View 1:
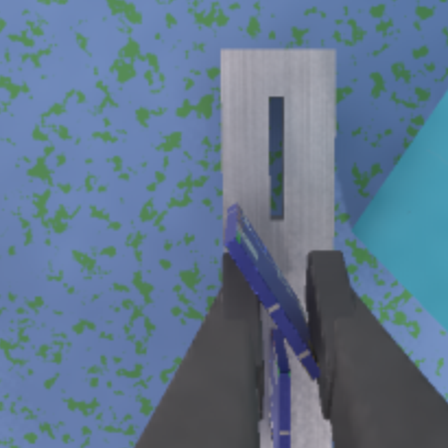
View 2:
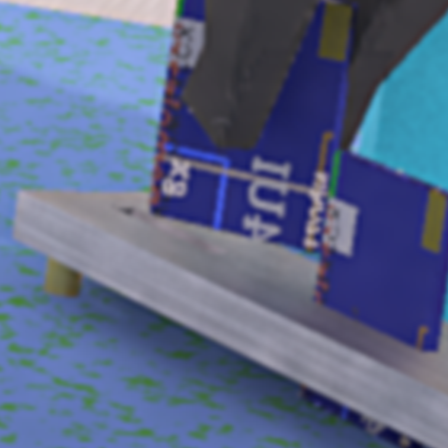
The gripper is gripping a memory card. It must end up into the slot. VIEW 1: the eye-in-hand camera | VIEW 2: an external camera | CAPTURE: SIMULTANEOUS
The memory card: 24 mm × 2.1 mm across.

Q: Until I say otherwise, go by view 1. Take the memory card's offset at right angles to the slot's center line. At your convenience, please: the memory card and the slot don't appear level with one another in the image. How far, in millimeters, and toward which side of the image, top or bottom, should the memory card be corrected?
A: Toward the top, 18.6 mm

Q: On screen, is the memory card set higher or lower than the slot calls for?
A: lower

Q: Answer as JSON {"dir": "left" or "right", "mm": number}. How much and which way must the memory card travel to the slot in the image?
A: {"dir": "right", "mm": 2.5}

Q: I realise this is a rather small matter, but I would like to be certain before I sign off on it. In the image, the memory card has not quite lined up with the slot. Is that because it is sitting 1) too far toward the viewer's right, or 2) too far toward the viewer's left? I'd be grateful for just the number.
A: 2

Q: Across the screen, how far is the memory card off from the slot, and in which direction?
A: 2.5 mm to the left

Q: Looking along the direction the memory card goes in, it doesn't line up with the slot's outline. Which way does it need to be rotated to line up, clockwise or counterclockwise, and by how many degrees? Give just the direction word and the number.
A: clockwise 31.7

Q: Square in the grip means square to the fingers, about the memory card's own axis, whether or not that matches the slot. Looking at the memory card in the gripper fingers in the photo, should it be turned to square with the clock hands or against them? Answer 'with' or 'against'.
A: with

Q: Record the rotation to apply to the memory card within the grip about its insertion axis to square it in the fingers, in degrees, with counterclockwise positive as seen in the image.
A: -31.7°
